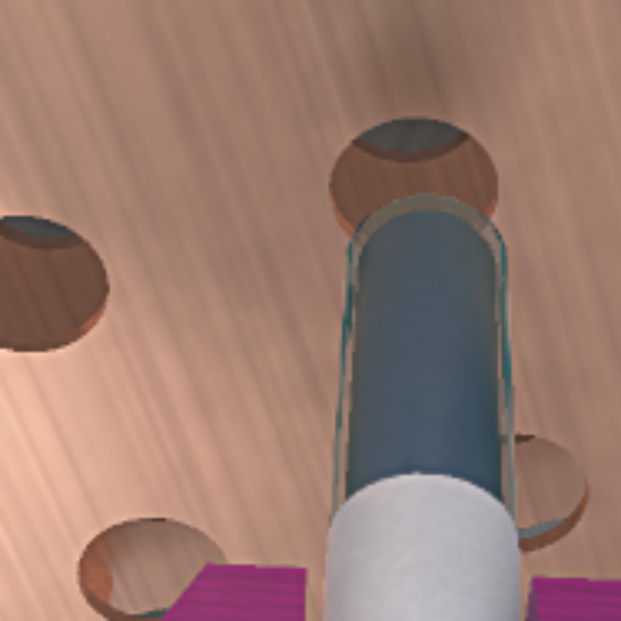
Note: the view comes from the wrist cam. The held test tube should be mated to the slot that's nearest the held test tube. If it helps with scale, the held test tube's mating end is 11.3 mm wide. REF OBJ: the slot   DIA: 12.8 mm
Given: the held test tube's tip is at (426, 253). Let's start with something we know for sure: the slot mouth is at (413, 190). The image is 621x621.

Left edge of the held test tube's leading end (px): (354, 255)
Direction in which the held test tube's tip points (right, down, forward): [0.01, -0.57, 0.82]
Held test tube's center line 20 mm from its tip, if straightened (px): (437, 432)
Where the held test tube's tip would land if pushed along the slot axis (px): (421, 162)

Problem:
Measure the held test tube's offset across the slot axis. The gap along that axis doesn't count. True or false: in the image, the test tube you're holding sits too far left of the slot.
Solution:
False

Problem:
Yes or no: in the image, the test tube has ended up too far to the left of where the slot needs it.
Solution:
No

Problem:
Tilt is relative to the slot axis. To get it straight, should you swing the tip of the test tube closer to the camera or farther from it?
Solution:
farther

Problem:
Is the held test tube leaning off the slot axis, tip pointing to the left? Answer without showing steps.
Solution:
No

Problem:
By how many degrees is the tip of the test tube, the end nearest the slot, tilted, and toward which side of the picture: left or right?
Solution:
3° to the right

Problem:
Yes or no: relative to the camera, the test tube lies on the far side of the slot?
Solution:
No

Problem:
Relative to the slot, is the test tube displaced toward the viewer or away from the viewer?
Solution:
Toward the viewer
